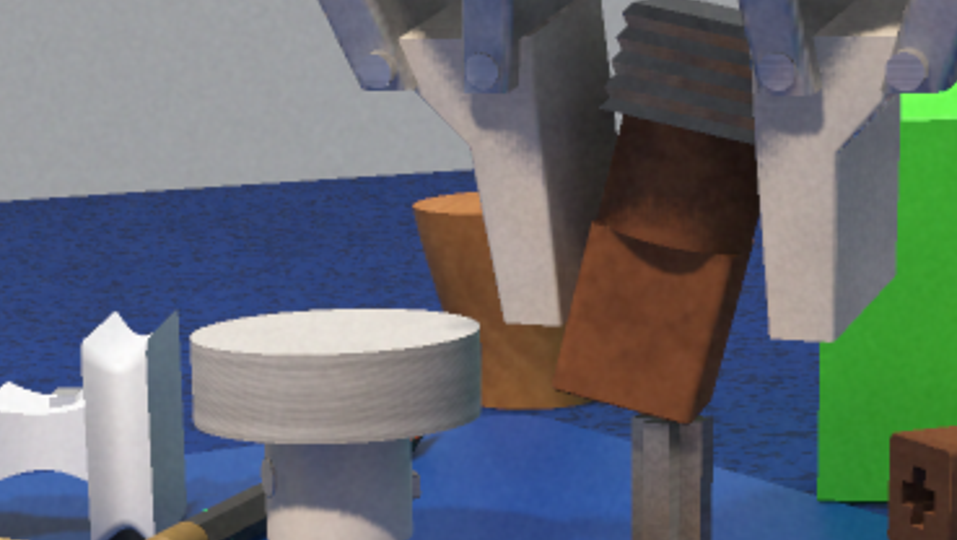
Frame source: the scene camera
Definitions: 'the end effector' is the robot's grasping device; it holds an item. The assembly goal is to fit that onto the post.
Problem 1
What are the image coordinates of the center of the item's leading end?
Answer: [631, 395]
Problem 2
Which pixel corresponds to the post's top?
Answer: [671, 416]
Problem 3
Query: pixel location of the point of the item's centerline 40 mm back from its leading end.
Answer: [710, 90]
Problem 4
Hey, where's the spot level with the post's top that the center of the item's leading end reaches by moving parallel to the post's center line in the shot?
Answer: [631, 412]
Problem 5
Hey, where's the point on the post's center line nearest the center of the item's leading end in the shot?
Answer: [672, 399]
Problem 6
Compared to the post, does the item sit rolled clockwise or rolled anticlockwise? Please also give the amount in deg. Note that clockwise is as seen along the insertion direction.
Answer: Anticlockwise, 15 deg
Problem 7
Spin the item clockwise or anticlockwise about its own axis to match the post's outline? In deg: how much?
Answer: Clockwise, 15 deg
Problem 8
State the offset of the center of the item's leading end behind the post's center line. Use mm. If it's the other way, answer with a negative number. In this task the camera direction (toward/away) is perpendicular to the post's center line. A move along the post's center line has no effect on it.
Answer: +3
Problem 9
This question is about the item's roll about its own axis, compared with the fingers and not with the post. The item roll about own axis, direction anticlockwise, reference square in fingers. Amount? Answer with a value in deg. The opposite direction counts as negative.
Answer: +15
